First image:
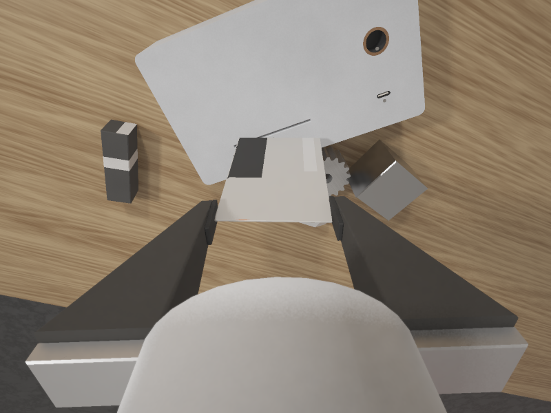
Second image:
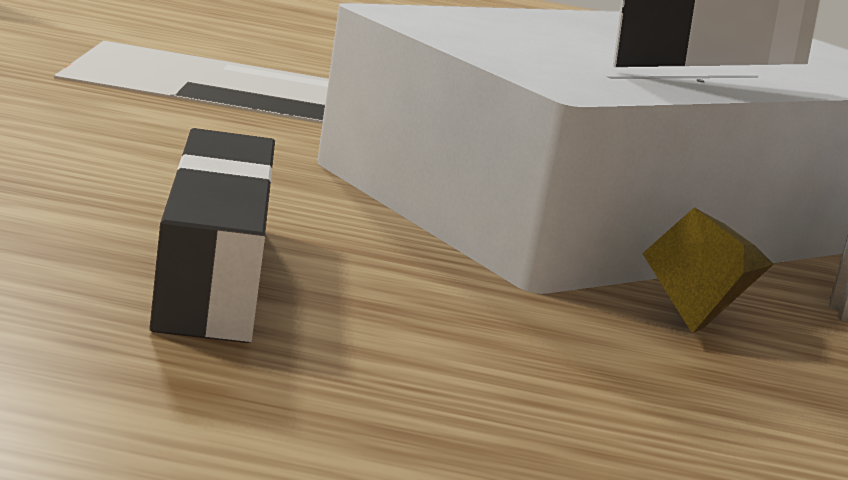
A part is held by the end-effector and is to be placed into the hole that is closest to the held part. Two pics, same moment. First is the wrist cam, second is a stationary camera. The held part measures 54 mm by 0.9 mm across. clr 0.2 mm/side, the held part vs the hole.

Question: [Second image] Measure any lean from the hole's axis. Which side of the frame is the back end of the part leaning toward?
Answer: Left
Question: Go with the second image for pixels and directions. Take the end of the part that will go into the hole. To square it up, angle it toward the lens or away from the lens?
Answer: Toward the lens
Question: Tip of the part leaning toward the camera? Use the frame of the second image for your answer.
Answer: No
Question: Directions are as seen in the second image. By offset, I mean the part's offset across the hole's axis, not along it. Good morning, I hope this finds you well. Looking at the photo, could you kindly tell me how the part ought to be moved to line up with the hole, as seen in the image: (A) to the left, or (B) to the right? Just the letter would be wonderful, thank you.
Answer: A
